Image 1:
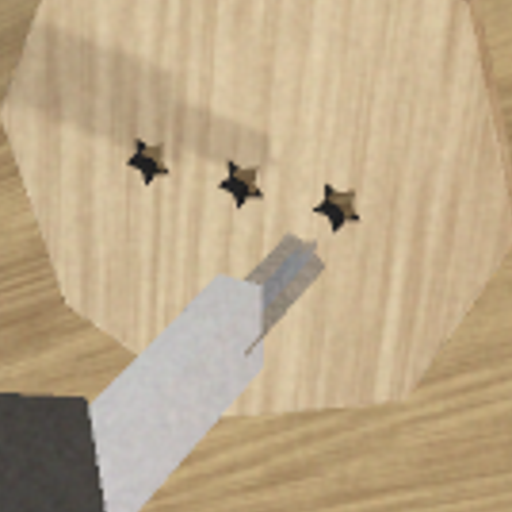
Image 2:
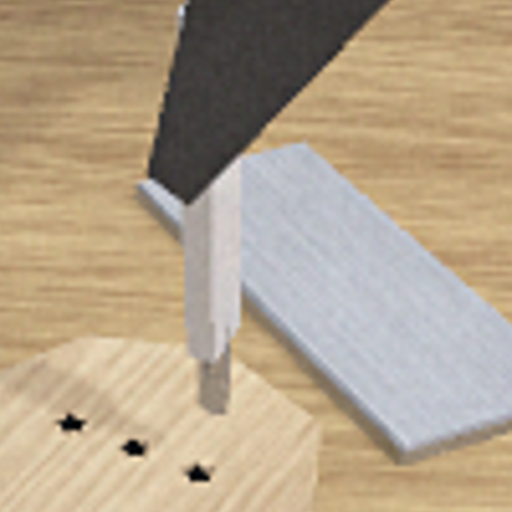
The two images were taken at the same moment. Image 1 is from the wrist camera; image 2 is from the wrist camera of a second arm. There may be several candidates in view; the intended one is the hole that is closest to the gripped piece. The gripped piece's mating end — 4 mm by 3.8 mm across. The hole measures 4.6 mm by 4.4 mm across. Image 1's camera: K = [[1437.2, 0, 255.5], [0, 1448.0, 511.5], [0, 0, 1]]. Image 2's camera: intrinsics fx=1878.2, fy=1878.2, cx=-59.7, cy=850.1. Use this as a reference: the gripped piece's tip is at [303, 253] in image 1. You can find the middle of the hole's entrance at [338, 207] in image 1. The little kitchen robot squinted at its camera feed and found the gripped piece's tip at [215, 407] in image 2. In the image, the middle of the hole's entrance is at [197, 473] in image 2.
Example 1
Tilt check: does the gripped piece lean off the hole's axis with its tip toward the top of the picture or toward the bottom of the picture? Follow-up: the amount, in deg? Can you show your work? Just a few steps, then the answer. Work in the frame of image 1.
Tip at [303, 253]
20 mm back along its center line: [177, 390]
If it were straight, that would be at [195, 356]
The difference has a component of 40.0 px toward the bottom of the picture
At about 12.9 px/mm, that's 40.0 / 12.9 = 3.1 mm
Its rear end leans asin(3.1 / 20) = 9° that way, so its tip points toward the top of the picture
So: 9° up
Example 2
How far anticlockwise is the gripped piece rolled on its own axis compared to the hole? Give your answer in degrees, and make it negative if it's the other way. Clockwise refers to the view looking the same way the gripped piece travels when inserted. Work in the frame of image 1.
2
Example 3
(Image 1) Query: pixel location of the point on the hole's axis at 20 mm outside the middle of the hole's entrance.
[242, 296]
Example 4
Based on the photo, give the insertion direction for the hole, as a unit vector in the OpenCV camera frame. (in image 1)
[0.40, -0.49, 0.77]
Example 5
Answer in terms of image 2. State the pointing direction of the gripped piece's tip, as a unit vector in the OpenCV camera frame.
[0.13, 0.56, 0.82]
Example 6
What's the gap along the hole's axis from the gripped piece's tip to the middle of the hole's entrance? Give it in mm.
10.4 mm
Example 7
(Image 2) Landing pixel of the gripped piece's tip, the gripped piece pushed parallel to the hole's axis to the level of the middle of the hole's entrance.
[205, 476]
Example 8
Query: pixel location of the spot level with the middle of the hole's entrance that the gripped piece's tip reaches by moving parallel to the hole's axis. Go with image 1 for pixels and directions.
[349, 210]
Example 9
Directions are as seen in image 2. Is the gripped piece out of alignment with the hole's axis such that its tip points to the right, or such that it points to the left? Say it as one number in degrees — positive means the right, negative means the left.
7
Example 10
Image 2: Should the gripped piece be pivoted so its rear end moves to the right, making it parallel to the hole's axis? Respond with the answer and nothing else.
yes
